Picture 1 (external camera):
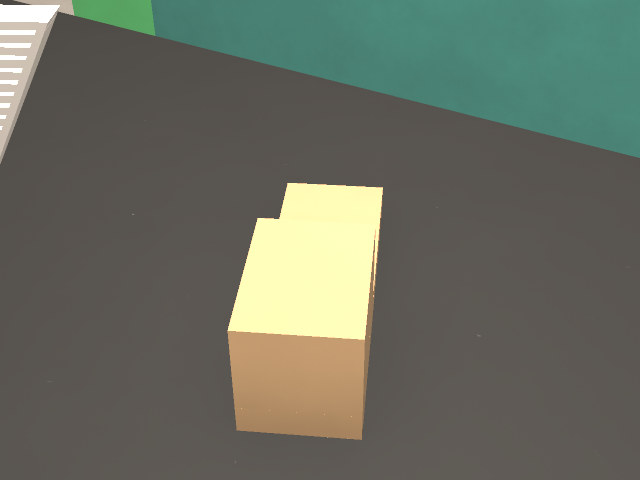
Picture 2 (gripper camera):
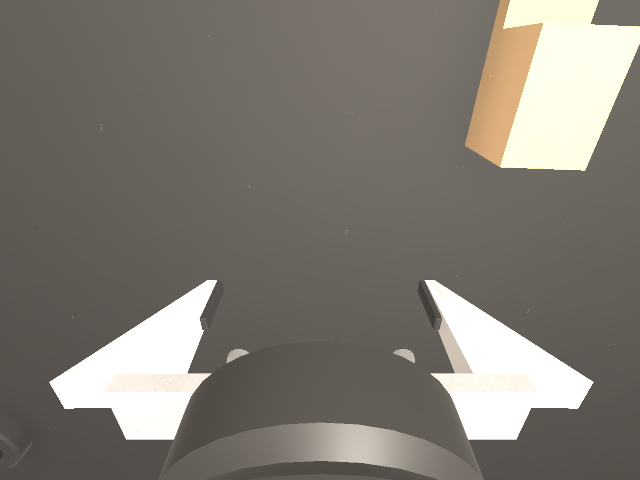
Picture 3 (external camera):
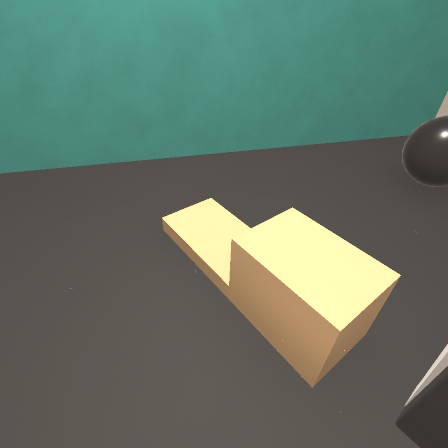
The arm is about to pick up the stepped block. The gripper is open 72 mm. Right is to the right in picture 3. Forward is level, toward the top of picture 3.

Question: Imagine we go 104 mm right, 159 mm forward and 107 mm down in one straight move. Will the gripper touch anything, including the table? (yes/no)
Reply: yes
